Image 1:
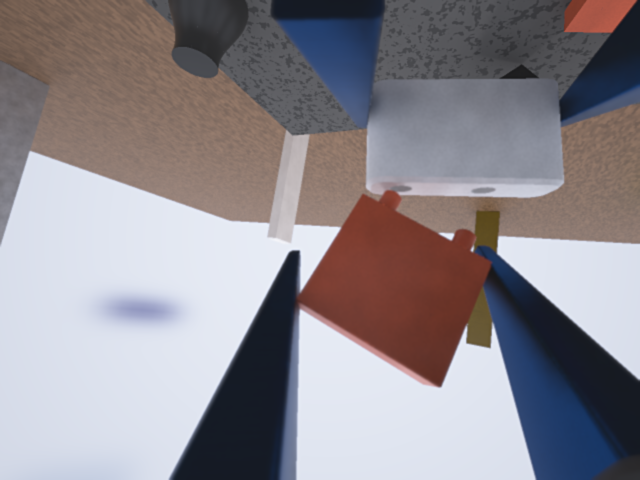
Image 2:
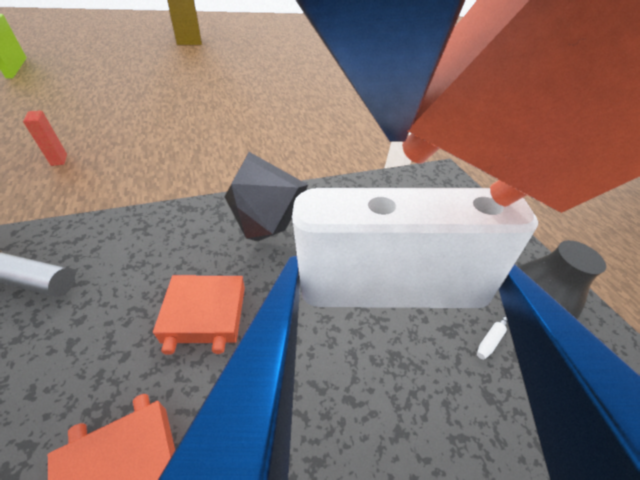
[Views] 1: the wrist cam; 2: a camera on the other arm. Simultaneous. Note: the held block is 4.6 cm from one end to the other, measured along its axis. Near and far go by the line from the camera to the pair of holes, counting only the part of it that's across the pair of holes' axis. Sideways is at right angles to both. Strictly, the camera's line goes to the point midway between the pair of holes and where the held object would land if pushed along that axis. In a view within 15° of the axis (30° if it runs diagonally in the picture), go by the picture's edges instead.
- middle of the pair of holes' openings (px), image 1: (441, 189)
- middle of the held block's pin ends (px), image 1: (429, 214)
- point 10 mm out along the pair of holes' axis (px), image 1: (441, 220)
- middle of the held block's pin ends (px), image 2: (457, 176)
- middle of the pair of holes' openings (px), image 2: (434, 205)
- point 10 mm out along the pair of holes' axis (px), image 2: (444, 171)
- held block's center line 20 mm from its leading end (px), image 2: (541, 113)
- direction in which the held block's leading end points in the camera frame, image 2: [-0.44, 0.42, 0.79]
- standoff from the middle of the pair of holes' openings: 8.0 mm
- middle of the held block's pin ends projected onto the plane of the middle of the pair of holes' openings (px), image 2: (448, 202)
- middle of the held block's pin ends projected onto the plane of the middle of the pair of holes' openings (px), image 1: (429, 190)

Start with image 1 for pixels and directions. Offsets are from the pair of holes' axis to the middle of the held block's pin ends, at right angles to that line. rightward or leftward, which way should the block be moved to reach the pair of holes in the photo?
rightward

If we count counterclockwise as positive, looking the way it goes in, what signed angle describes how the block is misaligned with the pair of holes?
-2.9°

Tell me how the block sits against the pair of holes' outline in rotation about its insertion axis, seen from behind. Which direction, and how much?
Clockwise, 2.9 degrees

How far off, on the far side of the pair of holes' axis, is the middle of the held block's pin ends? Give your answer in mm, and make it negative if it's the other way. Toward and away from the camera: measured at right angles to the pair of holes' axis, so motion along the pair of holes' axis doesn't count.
0.1

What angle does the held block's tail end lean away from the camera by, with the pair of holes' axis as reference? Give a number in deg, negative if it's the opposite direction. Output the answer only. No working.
-23.0

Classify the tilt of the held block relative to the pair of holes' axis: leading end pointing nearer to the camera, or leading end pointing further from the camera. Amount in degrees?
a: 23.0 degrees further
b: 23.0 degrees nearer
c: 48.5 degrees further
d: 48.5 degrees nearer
a

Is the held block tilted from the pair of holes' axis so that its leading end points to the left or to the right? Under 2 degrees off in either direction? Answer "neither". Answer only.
right

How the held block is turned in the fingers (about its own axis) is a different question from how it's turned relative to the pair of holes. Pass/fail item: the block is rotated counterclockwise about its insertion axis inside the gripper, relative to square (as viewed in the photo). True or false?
False

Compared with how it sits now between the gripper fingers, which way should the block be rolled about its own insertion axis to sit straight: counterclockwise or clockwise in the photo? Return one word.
counterclockwise

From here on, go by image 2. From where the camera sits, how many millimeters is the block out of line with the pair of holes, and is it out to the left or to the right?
3.0 mm, to the right

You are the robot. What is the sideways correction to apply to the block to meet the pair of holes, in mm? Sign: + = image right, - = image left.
-3.0 mm
